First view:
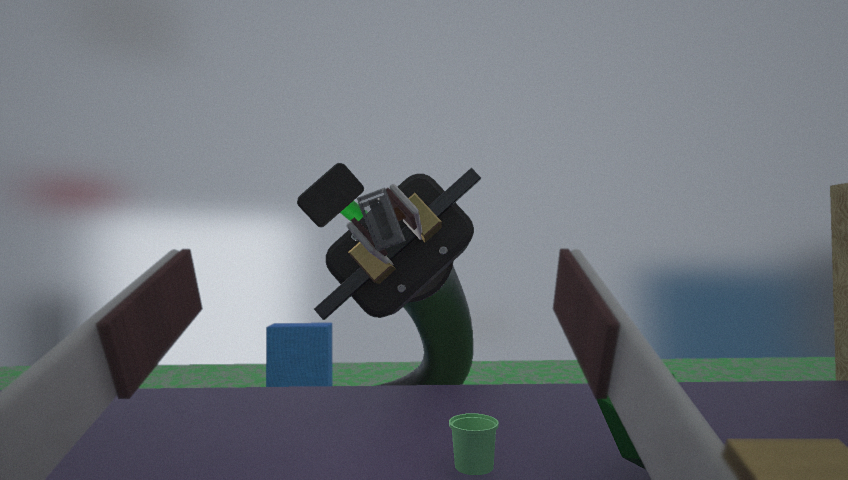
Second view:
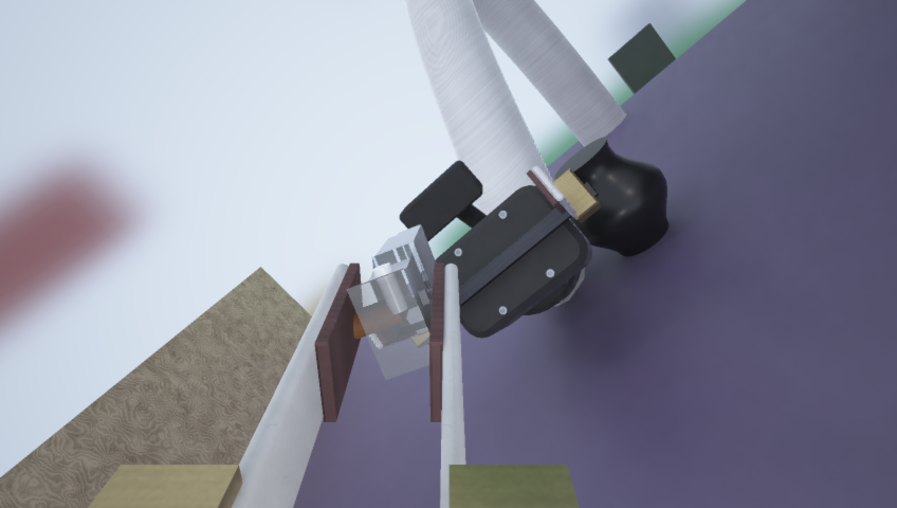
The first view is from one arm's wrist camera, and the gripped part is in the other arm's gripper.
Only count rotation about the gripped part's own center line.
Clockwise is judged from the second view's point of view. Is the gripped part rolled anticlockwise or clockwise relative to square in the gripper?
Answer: anticlockwise
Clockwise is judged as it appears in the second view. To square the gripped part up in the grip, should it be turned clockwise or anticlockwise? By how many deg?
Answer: 21 deg clockwise
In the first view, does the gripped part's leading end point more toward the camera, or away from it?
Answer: toward
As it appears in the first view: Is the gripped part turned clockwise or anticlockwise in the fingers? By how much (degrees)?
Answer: 21 deg clockwise
